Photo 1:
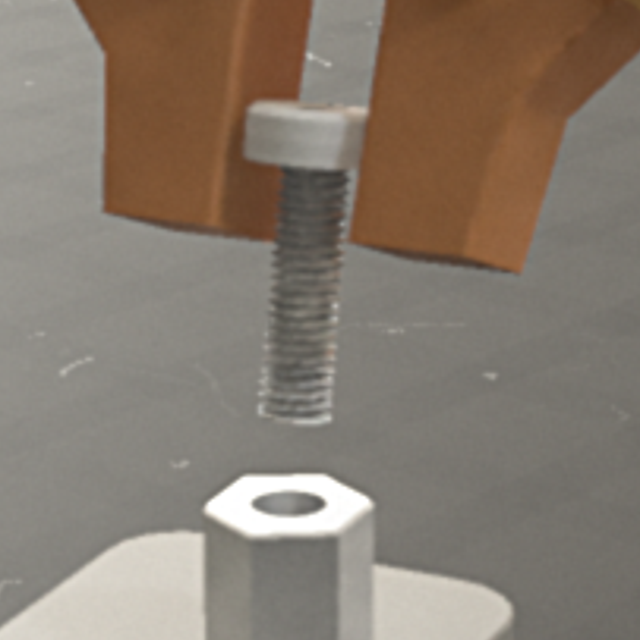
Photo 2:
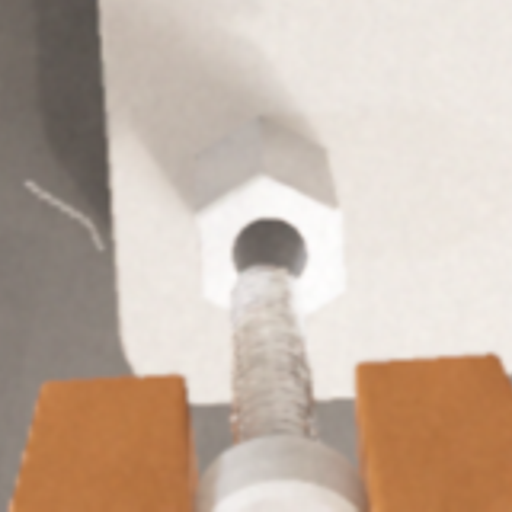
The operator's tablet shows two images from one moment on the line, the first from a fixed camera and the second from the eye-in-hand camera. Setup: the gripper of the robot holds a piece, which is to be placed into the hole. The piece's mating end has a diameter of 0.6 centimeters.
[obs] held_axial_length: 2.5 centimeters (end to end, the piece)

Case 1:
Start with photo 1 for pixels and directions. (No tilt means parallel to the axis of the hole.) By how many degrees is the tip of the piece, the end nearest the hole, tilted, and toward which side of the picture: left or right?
5° to the left

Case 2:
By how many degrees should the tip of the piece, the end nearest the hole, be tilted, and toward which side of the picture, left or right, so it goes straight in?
5° to the right

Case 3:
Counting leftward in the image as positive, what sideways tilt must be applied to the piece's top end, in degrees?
5°

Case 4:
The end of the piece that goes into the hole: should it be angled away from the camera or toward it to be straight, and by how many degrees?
Away from the camera, 10°

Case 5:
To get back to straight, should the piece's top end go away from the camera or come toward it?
Toward

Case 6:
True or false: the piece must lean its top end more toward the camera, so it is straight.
True
